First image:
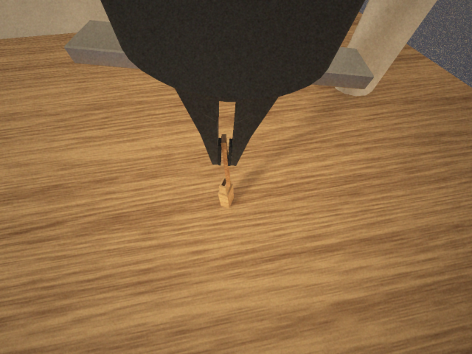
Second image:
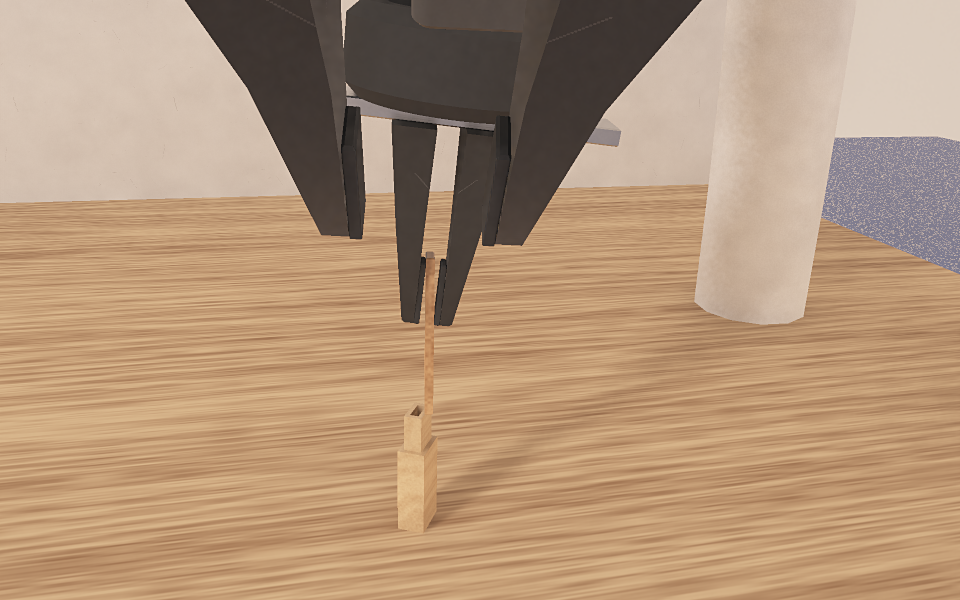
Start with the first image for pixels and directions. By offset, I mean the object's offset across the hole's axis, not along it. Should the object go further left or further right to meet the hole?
left
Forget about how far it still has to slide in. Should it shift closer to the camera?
No
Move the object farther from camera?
Yes
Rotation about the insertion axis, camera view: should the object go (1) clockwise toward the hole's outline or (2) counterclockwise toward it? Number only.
1
